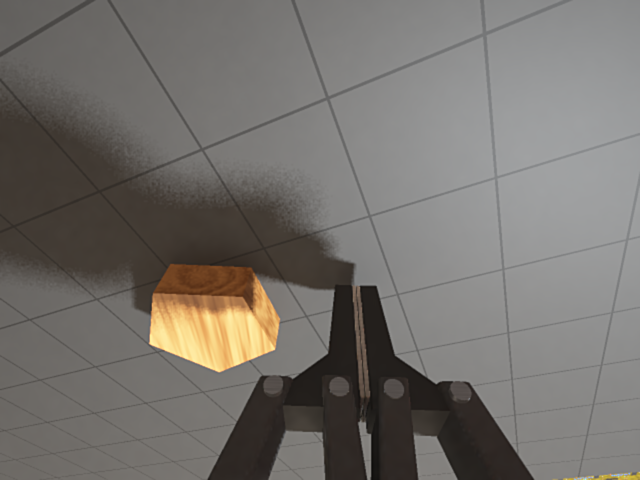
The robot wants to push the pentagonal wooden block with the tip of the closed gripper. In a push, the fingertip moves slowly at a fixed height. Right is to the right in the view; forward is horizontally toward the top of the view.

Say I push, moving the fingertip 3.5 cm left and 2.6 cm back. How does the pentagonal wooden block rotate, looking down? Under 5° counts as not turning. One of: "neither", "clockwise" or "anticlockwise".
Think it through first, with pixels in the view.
The push goes from (354, 299) to (258, 344).
In the view, it goes mostly left.
The center of mass is at (214, 318).
The push's line passes below the center of mass.
Pushing left, below the center of mass, turns it clockwise.
Answer: clockwise
